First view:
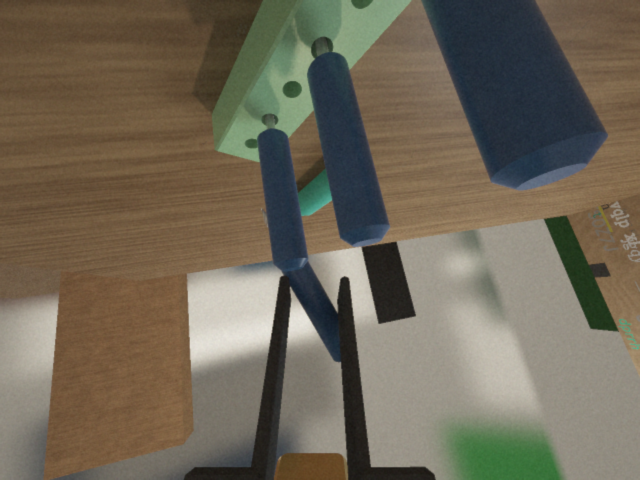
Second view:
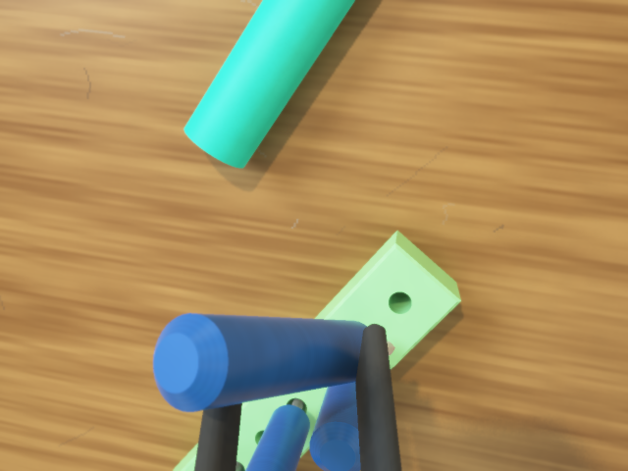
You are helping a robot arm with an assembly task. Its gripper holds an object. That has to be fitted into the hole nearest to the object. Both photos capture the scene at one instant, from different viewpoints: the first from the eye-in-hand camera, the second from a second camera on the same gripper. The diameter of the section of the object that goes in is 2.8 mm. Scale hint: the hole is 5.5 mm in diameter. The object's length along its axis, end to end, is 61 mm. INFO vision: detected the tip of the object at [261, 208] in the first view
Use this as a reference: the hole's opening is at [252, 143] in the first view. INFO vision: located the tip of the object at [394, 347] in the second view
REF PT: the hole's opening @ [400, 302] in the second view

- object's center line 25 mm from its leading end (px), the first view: [298, 272]
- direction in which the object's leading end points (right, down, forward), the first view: [-0.48, -0.87, -0.13]
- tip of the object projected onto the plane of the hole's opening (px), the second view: [398, 305]
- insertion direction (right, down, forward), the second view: [0.17, -0.20, 0.96]
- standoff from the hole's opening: 25.5 mm

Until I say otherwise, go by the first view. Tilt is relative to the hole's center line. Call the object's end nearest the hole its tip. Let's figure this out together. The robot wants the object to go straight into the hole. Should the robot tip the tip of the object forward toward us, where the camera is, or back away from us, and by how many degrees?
Back away from us, 16 degrees.

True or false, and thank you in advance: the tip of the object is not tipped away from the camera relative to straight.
True

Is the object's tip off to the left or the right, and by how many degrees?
The left, 23°

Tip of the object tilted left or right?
Left

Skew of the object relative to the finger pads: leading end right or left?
left
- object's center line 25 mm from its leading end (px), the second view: [336, 351]
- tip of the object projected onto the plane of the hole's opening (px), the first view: [253, 142]
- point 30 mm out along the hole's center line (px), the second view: [396, 355]
